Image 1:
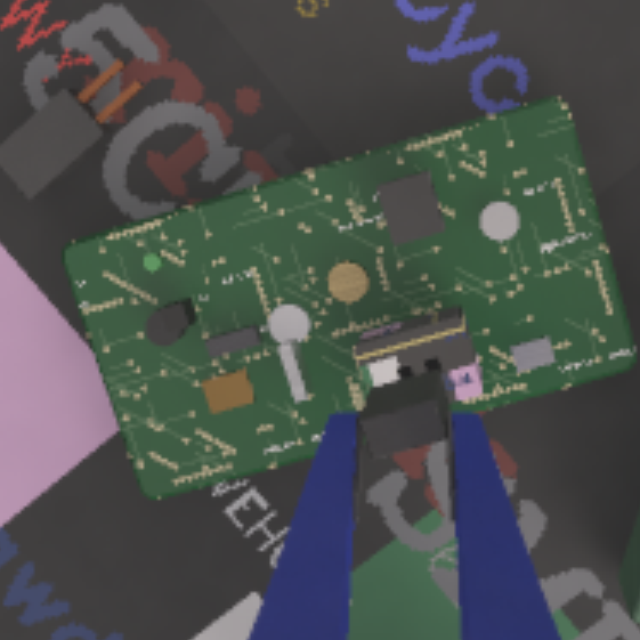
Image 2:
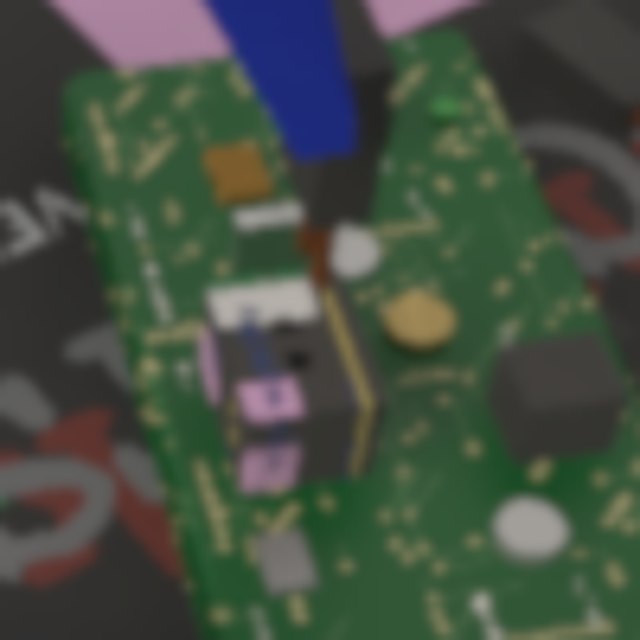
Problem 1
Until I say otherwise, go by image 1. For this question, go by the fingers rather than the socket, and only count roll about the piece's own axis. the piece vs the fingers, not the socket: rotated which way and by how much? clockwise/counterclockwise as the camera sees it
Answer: counterclockwise, 17°
